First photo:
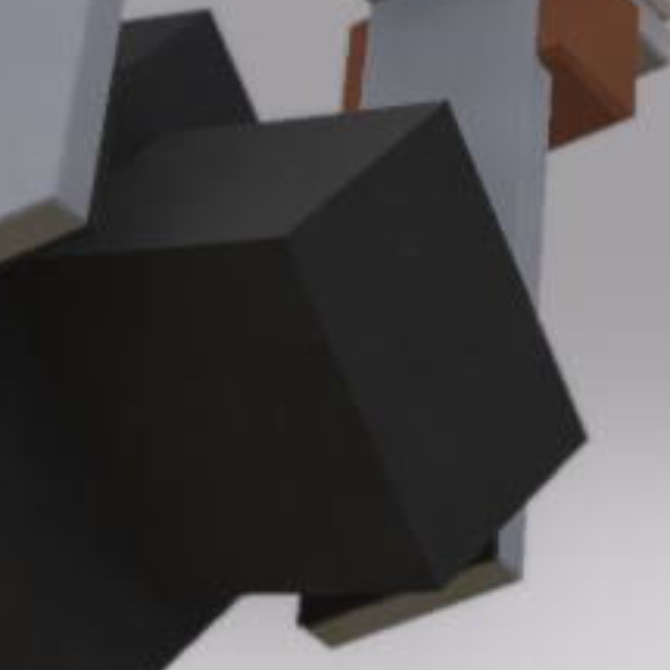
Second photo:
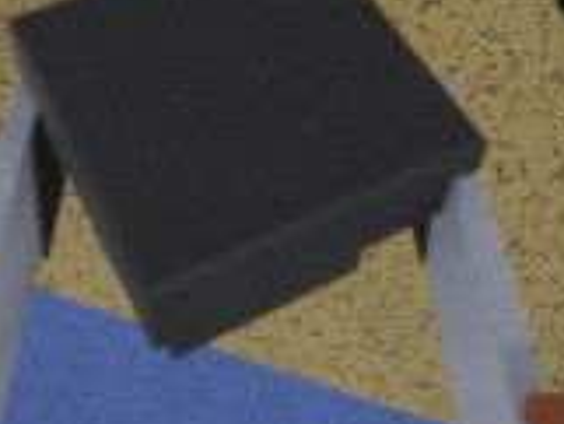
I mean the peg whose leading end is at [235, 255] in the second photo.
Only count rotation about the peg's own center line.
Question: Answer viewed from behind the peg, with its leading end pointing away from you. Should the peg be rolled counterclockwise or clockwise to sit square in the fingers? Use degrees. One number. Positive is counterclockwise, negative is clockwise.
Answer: -28
